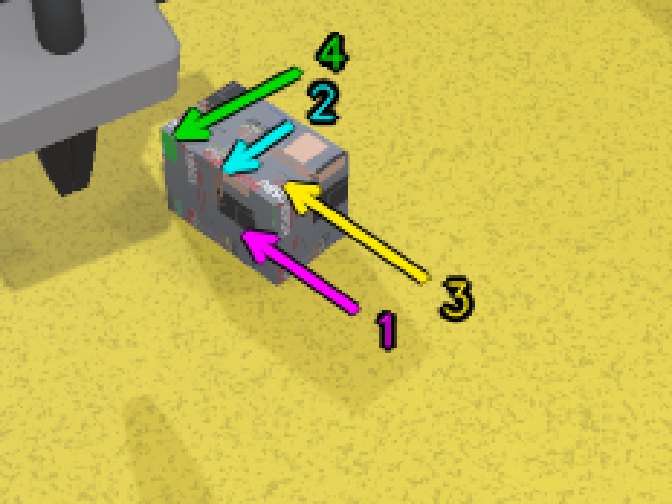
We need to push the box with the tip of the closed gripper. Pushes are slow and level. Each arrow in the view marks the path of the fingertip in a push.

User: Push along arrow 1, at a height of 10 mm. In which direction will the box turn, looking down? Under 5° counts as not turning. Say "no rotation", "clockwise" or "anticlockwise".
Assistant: clockwise
